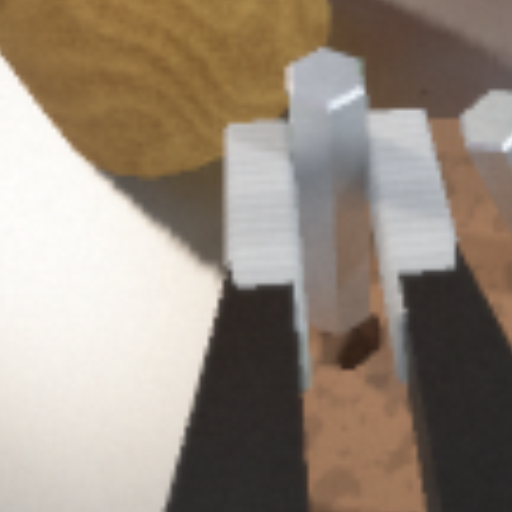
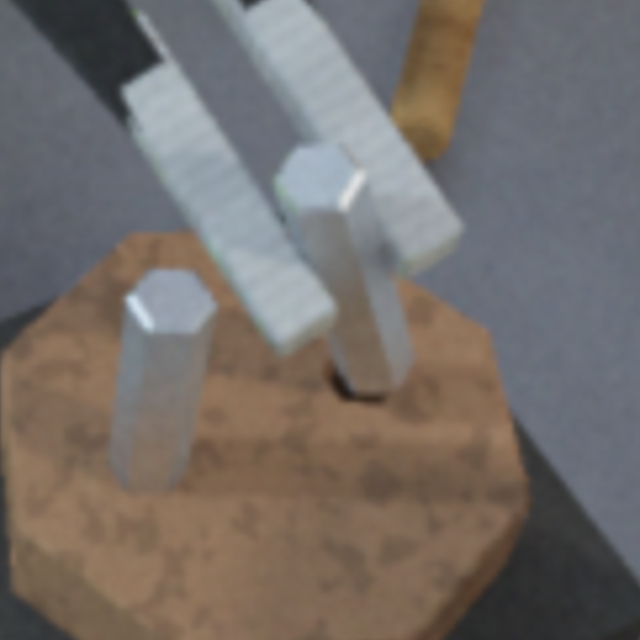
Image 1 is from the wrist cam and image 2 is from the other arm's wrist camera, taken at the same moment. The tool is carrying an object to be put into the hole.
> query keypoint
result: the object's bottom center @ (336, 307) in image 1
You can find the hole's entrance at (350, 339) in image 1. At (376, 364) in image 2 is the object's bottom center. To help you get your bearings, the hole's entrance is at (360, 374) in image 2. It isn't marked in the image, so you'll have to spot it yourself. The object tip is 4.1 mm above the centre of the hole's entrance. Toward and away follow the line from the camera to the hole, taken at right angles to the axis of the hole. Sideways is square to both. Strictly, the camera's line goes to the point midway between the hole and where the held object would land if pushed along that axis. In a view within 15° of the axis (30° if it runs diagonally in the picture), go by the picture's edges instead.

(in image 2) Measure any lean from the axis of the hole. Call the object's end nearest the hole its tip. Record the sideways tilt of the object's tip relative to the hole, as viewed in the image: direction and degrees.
Right, 14.6°
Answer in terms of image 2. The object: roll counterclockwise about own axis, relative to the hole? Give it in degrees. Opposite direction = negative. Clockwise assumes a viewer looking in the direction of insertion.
0.0
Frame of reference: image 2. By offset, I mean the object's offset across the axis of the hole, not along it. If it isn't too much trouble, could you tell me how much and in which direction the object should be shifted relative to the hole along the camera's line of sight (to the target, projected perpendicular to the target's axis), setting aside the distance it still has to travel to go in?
1.3 mm away from the camera
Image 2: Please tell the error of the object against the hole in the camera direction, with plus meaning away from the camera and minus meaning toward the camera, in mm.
-1.3 mm
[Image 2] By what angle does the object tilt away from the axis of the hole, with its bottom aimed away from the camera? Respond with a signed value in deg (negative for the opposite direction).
13.6
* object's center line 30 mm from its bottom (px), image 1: (328, 128)
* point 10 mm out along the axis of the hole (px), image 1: (316, 292)
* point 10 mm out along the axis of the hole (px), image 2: (376, 317)
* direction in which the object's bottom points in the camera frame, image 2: [0.25, 0.41, 0.88]
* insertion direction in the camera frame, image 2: [-0.06, 0.55, 0.83]
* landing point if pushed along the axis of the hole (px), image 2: (369, 387)
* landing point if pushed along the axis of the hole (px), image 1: (349, 326)
